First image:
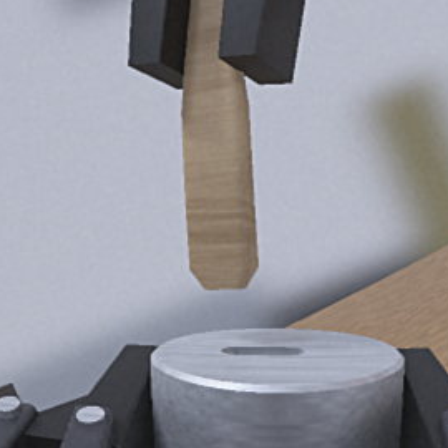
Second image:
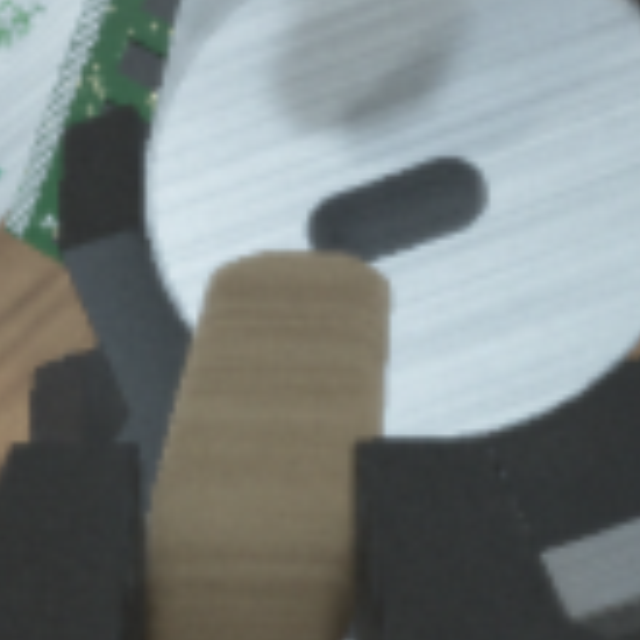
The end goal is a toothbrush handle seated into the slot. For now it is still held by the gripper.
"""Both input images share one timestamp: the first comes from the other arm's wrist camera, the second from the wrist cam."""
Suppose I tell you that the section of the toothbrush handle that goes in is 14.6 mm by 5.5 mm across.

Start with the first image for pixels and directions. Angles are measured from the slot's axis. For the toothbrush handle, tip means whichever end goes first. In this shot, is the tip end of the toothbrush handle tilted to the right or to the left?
It's tilted to the right.
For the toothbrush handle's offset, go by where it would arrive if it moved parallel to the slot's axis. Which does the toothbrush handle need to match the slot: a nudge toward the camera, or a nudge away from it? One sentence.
It needs a nudge toward the camera.
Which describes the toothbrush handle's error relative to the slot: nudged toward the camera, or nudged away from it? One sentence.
It's nudged away from the camera.
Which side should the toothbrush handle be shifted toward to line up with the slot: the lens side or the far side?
the lens side
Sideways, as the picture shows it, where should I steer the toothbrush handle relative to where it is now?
Further right
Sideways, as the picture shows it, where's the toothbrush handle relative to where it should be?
Too far left
